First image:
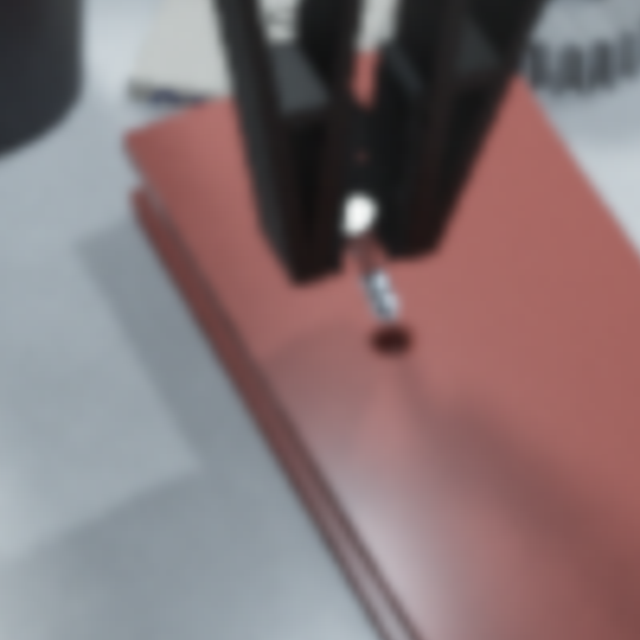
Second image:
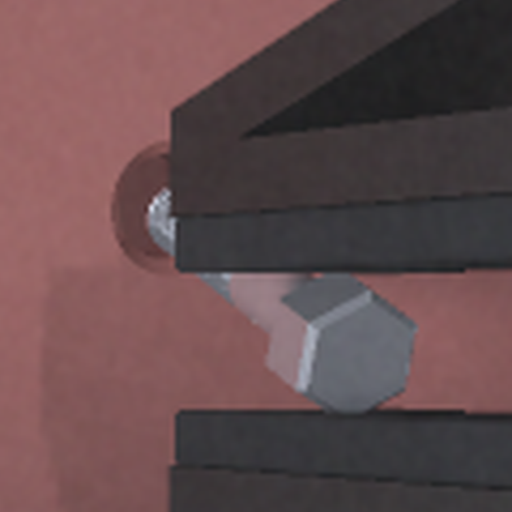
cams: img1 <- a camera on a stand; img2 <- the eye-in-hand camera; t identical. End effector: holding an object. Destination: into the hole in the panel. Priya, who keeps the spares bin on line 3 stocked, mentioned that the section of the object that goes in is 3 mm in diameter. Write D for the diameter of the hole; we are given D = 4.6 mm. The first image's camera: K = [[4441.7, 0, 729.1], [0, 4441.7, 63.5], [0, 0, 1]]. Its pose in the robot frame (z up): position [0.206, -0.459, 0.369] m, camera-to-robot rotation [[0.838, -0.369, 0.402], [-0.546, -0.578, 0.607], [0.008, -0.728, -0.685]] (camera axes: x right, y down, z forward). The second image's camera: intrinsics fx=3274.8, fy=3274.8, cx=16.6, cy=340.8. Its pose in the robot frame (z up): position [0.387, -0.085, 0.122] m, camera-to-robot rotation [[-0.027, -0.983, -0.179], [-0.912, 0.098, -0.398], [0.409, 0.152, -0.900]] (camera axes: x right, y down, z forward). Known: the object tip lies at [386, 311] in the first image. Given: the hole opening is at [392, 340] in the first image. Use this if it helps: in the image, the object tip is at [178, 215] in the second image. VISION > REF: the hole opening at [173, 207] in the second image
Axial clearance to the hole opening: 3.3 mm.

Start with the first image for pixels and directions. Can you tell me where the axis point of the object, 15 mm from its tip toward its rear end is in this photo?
[353, 227]
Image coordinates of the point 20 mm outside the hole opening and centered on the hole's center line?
[384, 216]
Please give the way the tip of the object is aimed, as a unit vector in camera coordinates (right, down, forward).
[0.19, 0.67, 0.72]
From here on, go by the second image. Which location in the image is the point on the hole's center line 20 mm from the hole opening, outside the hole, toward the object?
[413, 269]
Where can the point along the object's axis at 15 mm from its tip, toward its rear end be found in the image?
[336, 340]
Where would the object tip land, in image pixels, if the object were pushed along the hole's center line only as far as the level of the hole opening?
[143, 206]
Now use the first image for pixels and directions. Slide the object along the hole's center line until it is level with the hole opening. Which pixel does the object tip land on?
[387, 331]
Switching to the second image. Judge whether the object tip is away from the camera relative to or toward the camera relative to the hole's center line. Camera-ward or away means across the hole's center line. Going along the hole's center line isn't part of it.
toward
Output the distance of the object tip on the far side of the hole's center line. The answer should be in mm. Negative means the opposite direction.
-1.4
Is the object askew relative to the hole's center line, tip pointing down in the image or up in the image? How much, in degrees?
up, 12°
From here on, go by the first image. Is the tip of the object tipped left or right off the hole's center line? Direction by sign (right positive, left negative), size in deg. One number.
12
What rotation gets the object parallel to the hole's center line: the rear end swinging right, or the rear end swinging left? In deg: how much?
right, 12°
